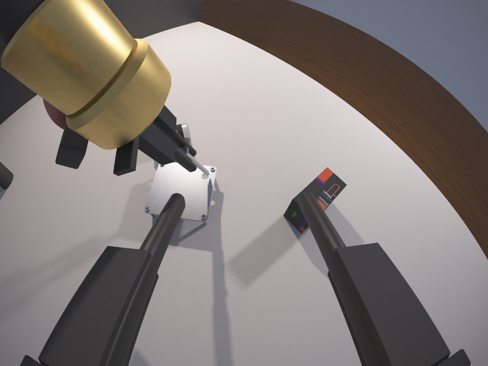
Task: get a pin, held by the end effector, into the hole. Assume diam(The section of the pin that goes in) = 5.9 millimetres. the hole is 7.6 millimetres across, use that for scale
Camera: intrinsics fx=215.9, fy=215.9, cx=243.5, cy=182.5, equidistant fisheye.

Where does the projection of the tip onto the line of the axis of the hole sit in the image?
(204,175)
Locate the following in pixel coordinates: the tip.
(209,174)
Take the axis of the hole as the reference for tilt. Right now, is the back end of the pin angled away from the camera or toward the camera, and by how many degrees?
Toward the camera, 7 degrees
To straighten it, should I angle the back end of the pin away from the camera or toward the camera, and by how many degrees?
Away from the camera, 7 degrees
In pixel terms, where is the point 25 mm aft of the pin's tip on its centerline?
(201,167)
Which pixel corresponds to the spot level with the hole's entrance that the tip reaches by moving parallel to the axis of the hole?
(209,176)
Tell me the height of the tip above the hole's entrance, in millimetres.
2.8
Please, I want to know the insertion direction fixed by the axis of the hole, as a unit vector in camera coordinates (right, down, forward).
[-0.05, 0.51, 0.86]
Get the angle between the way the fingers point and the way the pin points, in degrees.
0
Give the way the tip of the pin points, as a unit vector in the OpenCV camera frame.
[0.26, 0.31, 0.91]
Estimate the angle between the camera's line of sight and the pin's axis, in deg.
32
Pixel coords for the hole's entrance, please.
(205,176)
